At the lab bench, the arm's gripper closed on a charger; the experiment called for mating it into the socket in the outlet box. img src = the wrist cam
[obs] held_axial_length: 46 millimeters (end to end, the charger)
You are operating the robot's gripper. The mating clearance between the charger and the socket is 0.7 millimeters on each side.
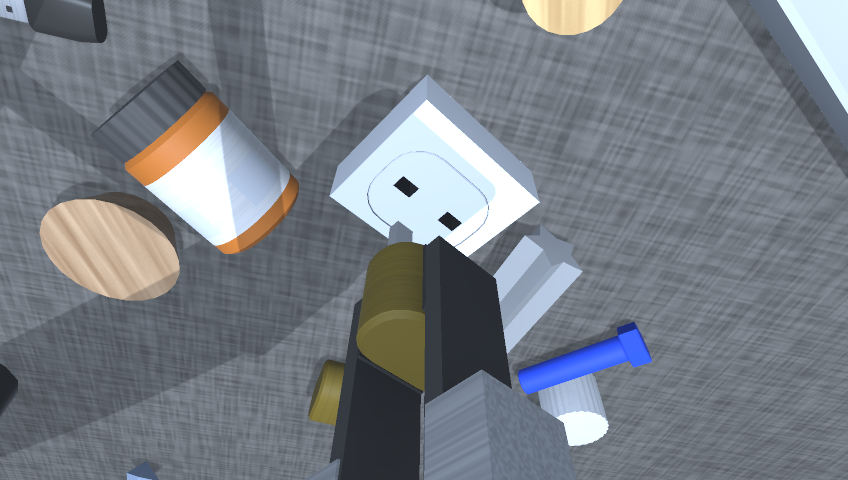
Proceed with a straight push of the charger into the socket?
Yes. It's lined up and straight, so slide it straight in.
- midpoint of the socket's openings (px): (428, 204)
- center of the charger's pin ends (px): (426, 247)
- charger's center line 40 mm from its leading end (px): (423, 342)
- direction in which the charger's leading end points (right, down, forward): [0.02, -0.63, 0.78]
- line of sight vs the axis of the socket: 35°
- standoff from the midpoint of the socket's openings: 25.2 mm
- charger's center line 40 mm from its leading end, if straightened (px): (424, 341)
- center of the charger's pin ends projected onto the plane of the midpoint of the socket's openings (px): (427, 203)
